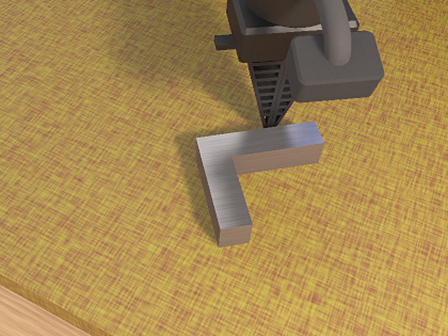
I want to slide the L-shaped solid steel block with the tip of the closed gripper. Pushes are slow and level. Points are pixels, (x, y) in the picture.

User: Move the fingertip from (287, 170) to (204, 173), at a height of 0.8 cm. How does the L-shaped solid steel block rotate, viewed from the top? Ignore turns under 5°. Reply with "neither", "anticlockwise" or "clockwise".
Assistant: neither
